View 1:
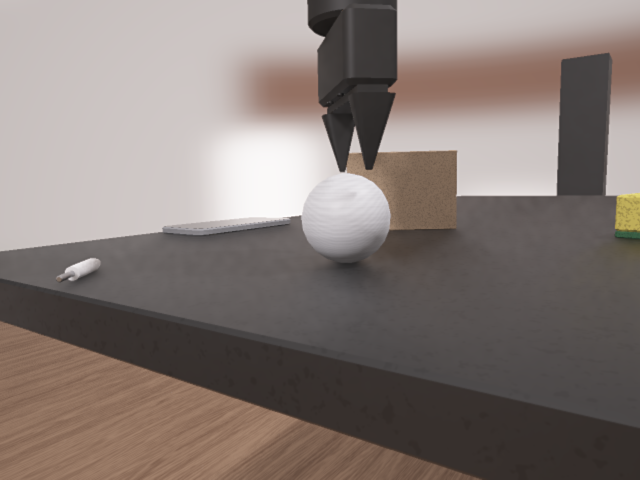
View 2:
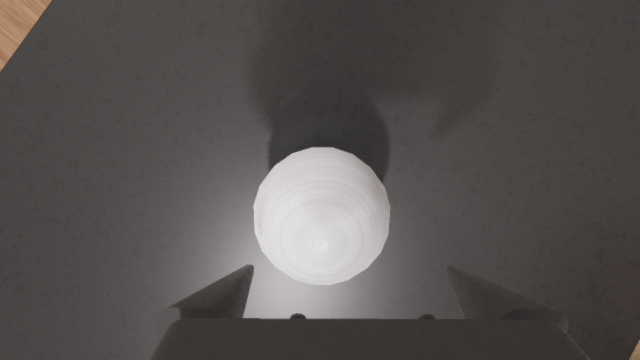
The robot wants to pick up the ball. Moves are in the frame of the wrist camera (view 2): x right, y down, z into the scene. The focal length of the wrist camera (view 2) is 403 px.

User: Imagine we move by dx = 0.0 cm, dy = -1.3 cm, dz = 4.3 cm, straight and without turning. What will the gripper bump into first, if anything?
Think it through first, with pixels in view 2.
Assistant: Path of the gripper's tip: (349, 269) to (344, 223)
Height above the table: 6.5 cm to 1.9 cm
After 2.0 cm, a finger hits the ball at (260, 243).
Answer: The ball
